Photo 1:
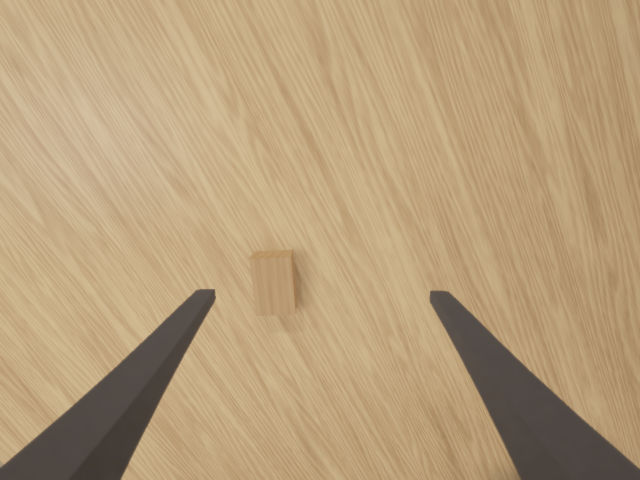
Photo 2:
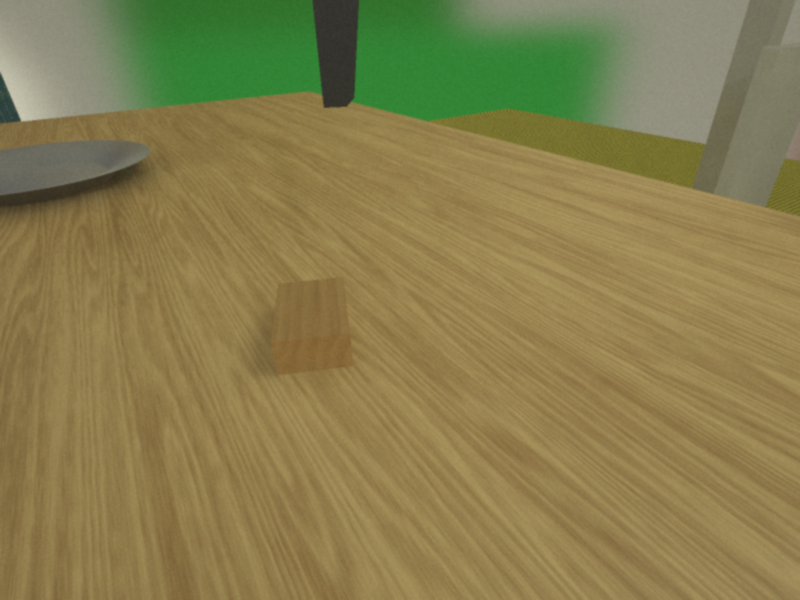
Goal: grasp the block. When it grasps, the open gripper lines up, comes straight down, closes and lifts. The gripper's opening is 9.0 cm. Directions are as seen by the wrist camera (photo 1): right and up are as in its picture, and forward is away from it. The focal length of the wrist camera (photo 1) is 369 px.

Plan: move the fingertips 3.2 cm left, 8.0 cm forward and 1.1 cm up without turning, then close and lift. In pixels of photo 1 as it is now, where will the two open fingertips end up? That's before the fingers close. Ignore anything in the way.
[201, 257] and [342, 258]

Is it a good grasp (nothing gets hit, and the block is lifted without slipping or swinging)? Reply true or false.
true
